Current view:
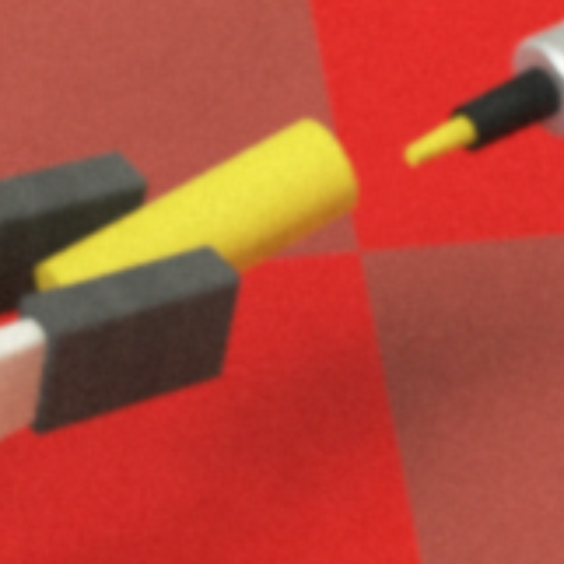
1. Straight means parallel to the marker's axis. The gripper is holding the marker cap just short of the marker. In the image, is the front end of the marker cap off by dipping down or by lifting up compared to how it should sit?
up

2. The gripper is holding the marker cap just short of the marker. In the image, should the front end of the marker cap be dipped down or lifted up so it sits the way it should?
down

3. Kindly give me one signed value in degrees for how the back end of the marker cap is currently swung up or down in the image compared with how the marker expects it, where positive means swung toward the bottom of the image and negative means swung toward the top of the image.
+3°

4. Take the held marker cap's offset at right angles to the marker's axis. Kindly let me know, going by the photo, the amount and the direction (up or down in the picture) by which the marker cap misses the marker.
Up, 3.2 mm

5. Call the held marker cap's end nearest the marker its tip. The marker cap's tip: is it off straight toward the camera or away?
Toward, by 6°.

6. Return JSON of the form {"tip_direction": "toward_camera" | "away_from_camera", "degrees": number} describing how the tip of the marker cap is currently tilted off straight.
{"tip_direction": "toward_camera", "degrees": 6}

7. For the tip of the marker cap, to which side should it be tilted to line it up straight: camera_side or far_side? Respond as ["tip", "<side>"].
["tip", "far_side"]

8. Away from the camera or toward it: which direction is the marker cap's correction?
Toward the camera.
